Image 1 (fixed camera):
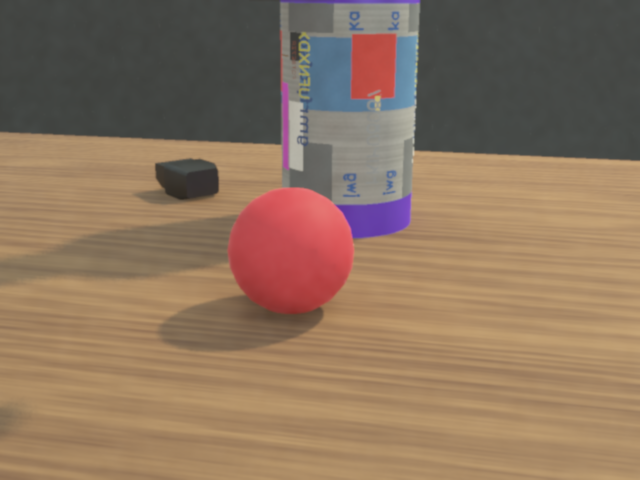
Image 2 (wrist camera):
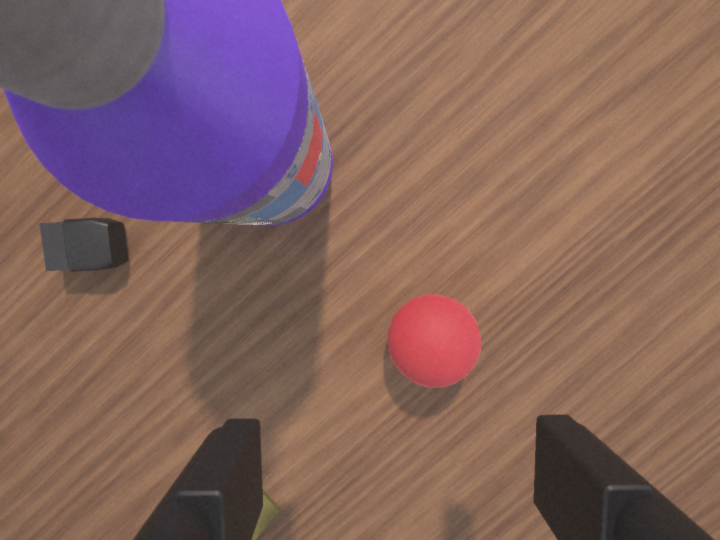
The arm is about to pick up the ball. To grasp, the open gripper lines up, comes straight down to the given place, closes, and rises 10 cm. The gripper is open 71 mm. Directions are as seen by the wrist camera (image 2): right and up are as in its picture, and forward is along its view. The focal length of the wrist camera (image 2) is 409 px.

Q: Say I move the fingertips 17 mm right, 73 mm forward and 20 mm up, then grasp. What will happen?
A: It's held firmly, and lifts cleanly.
